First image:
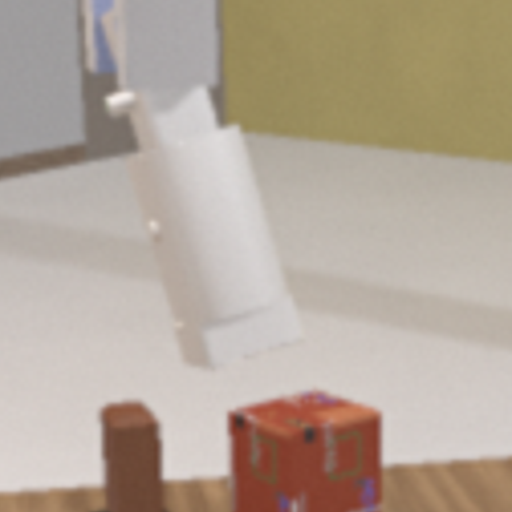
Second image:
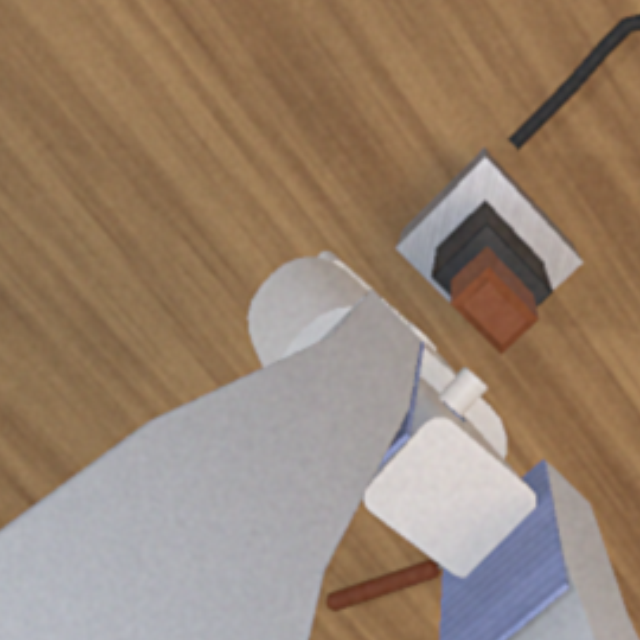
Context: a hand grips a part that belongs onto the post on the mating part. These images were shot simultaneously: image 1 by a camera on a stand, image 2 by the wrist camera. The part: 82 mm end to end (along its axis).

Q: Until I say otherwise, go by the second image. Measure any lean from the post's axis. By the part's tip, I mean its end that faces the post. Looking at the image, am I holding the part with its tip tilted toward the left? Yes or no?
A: Yes
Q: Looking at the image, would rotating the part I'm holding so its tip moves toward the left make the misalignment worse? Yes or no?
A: Yes
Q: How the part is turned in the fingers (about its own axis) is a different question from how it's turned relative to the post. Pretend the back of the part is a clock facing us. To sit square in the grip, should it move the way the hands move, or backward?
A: It should move the way the hands move, 2°.
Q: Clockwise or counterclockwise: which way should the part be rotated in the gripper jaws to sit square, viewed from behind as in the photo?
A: Clockwise
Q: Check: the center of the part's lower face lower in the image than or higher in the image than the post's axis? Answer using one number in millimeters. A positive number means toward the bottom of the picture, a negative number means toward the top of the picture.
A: 0.5
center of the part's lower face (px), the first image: [243, 352]
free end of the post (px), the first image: [129, 408]
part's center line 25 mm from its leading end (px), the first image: [211, 247]
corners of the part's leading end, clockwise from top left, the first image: [183, 365], [274, 335], [306, 338], [210, 369]
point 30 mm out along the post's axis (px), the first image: [122, 285]
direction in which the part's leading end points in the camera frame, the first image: [0.29, 0.95, 0.14]
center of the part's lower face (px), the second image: [339, 337]
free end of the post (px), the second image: [495, 313]
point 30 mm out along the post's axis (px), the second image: [498, 352]
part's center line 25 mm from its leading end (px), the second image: [364, 373]
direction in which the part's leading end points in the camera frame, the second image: [-0.30, -0.37, 0.88]
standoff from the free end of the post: 16.8 mm
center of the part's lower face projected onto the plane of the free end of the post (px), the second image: [348, 316]
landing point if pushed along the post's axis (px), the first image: [245, 422]
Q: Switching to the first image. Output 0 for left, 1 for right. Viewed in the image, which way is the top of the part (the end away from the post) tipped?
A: 0
